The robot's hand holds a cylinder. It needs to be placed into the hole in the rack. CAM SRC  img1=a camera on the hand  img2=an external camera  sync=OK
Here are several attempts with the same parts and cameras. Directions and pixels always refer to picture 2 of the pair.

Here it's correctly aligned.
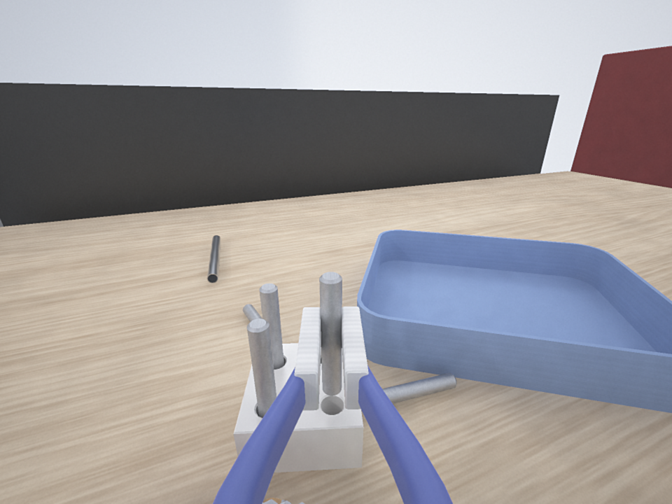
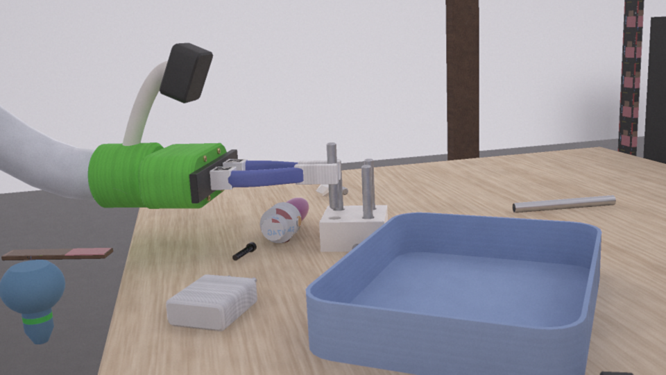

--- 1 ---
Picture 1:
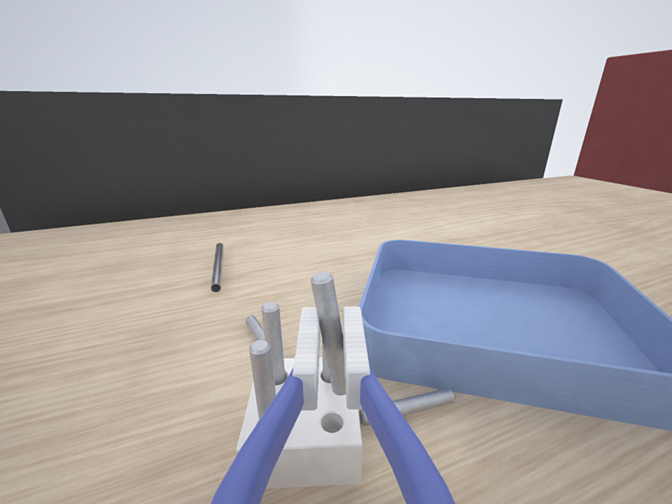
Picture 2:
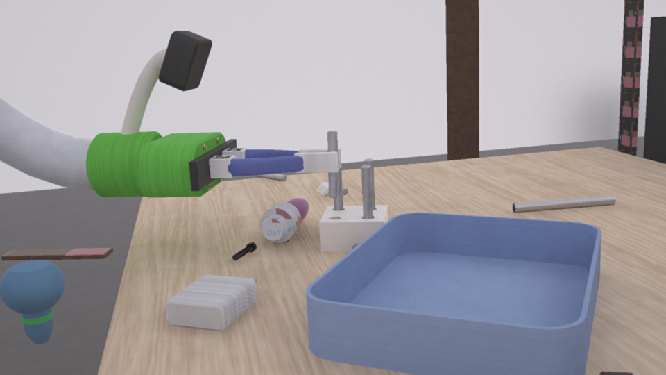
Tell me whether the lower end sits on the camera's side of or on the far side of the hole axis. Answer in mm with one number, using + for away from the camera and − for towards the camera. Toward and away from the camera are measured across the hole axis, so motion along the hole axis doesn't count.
-4.3

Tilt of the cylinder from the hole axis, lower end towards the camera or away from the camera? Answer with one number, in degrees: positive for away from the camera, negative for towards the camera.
-8

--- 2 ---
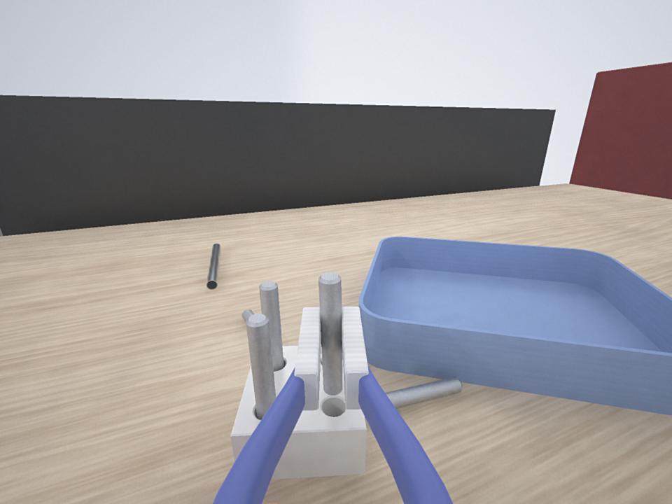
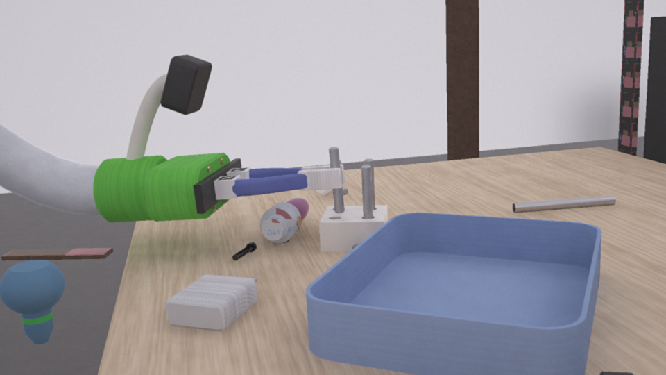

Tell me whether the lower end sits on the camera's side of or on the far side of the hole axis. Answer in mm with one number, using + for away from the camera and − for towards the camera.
-0.5

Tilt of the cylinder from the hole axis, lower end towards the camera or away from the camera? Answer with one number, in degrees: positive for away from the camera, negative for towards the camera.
-1
